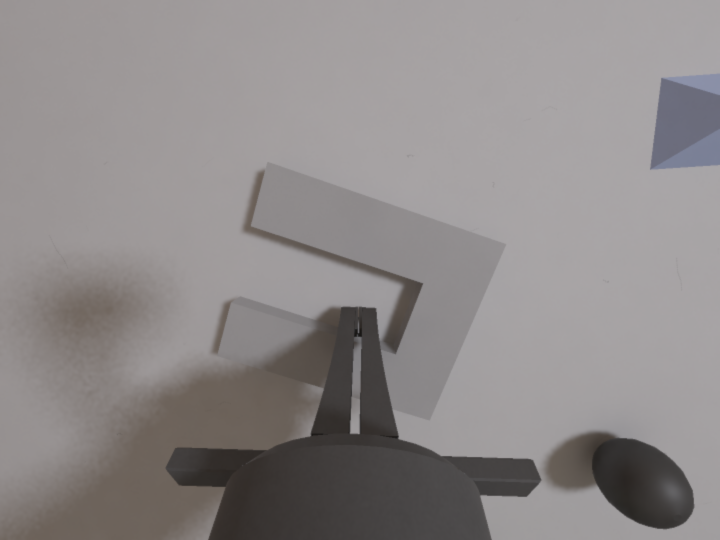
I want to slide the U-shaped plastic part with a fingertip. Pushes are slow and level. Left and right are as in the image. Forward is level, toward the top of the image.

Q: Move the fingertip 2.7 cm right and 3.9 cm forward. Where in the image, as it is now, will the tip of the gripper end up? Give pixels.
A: [416, 229]

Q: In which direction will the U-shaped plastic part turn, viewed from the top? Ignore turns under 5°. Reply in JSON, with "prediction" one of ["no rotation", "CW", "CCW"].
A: {"prediction": "no rotation"}

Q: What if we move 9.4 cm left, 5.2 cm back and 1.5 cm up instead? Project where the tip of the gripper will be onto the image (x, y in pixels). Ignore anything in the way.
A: [159, 425]

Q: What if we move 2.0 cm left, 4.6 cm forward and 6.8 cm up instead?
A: [268, 215]
